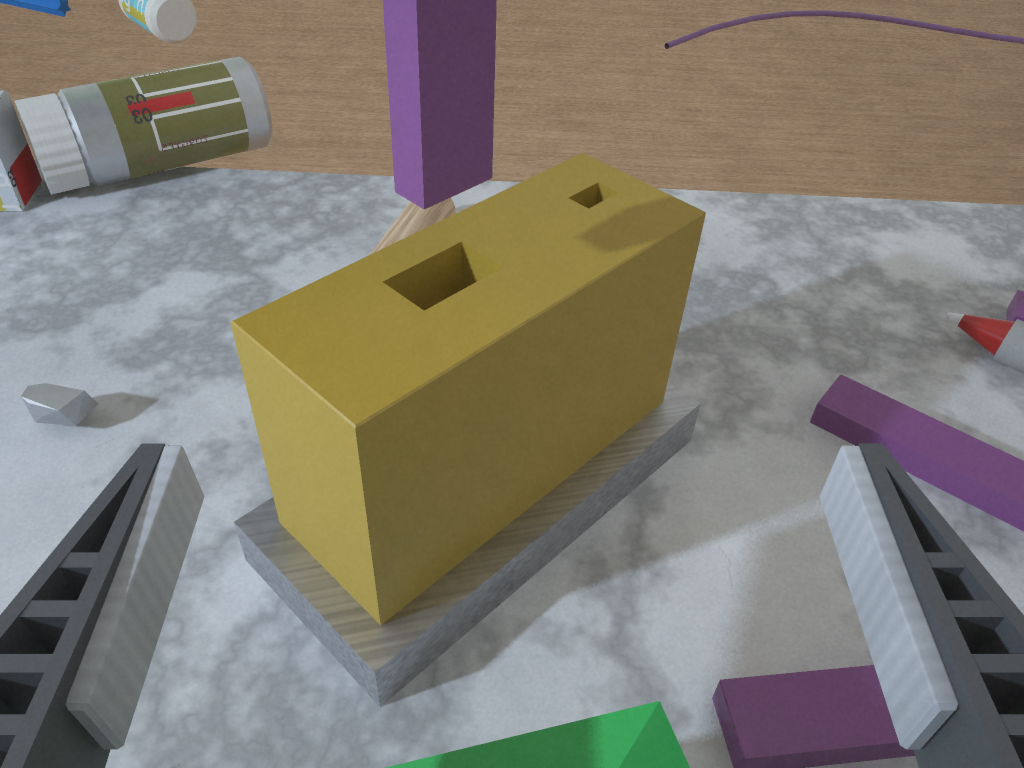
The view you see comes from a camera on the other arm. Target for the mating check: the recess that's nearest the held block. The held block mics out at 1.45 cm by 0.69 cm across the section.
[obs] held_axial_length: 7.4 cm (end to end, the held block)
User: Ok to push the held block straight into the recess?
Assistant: Yes. It's lined up and straight, so guide it straight in.
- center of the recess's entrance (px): (443, 274)
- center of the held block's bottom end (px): (444, 186)
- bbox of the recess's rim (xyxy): [382, 241, 503, 310]
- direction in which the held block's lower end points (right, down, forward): [-0.04, 0.73, 0.68]
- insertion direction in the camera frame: [-0.04, 0.73, 0.68]
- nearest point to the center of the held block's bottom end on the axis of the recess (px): (442, 187)
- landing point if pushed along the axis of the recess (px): (446, 273)
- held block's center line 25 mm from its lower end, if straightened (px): (441, 24)
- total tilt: 0°
